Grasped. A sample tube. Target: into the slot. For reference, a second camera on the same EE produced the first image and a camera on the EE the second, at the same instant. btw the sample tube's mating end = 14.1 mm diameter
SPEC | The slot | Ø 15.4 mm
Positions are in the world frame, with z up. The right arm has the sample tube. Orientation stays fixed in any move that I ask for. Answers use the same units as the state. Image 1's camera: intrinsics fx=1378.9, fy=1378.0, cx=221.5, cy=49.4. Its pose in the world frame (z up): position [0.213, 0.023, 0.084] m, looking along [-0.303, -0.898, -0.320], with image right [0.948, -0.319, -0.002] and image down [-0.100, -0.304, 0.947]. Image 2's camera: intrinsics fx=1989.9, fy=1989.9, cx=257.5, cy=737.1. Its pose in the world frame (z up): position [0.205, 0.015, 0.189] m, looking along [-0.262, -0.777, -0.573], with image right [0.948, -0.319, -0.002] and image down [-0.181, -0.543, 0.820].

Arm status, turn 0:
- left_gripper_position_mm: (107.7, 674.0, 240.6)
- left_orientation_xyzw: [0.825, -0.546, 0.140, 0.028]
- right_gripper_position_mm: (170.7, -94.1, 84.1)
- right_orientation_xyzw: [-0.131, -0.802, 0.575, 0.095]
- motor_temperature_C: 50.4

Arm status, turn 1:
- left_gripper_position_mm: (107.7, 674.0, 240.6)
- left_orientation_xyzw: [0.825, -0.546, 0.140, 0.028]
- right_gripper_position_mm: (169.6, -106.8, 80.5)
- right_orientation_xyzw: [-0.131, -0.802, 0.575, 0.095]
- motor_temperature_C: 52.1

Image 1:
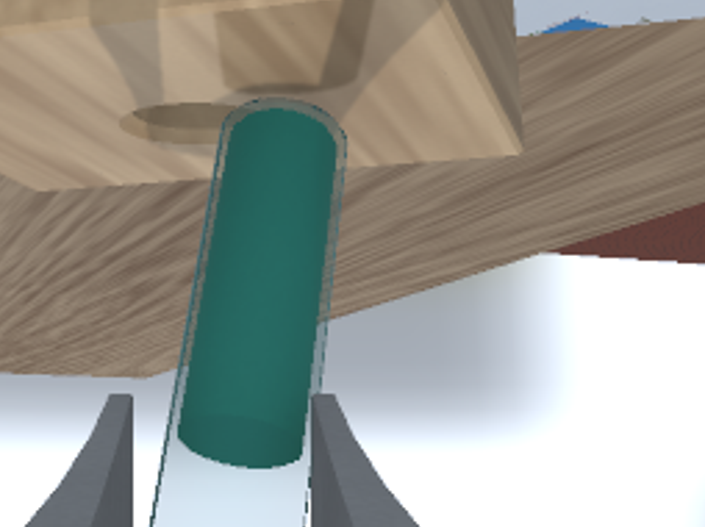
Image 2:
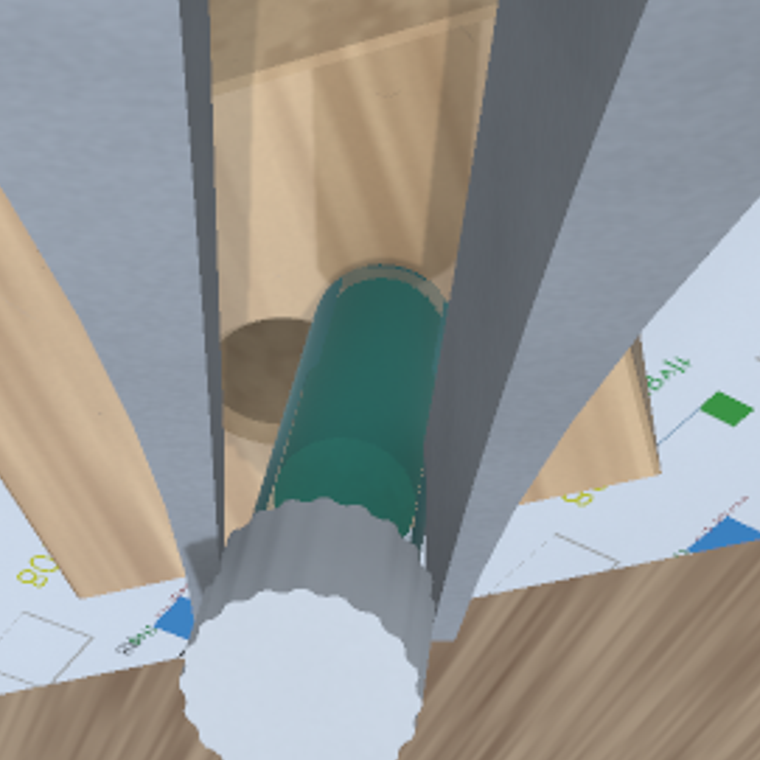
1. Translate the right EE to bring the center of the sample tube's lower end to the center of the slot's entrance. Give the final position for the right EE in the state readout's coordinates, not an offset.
(156.5, -114.5, 76.5)

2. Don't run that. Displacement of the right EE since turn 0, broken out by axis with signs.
(-1.1, -12.7, -3.6)

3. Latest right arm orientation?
[-0.131, -0.802, 0.575, 0.095]

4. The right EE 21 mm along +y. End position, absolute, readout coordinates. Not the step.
(169.6, -85.8, 80.5)
